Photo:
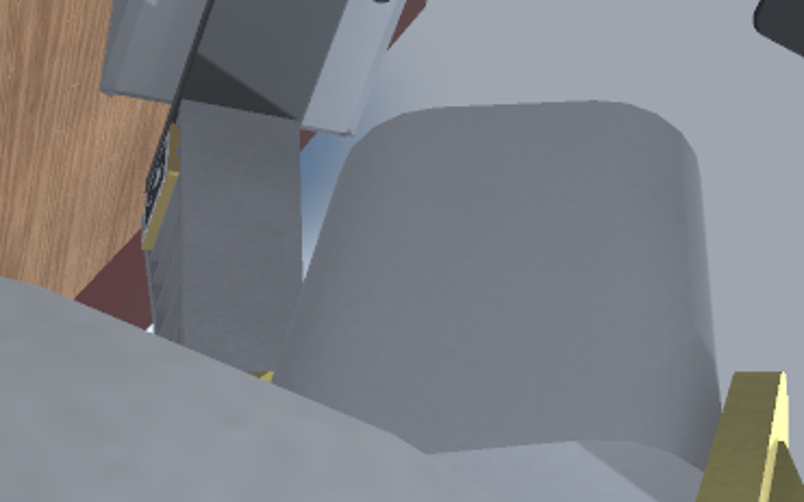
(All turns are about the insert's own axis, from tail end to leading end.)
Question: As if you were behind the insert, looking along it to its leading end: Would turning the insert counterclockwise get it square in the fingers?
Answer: yes
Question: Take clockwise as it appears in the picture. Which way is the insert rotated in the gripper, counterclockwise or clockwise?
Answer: clockwise
